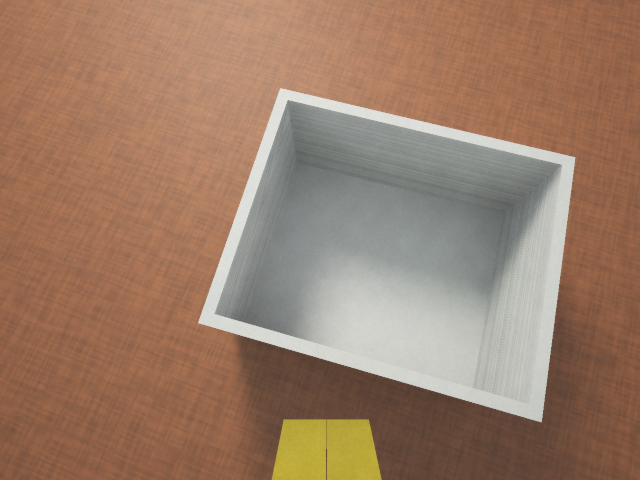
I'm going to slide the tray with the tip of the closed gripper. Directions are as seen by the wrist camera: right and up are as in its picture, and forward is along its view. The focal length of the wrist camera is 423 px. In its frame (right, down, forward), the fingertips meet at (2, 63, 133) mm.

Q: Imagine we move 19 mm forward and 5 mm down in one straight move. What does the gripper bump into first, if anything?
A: Nothing

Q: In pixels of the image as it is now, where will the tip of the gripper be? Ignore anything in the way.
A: (326, 430)
